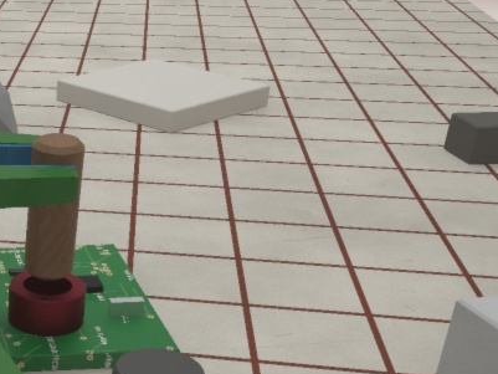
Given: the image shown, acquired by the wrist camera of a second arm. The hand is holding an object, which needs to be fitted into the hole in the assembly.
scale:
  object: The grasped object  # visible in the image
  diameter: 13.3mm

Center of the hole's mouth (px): (47, 284)
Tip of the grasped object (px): (48, 271)
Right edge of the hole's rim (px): (72, 285)
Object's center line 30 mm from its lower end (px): (56, 168)
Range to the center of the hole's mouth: 27.8 cm
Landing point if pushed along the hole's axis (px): (47, 283)
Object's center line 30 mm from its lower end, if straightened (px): (54, 166)
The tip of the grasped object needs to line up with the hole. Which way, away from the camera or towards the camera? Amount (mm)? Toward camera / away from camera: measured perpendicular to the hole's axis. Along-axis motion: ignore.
Towards, 0.9 mm
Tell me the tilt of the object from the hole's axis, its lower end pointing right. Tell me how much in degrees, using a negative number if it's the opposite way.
-1
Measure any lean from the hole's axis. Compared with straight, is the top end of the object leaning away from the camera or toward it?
Toward
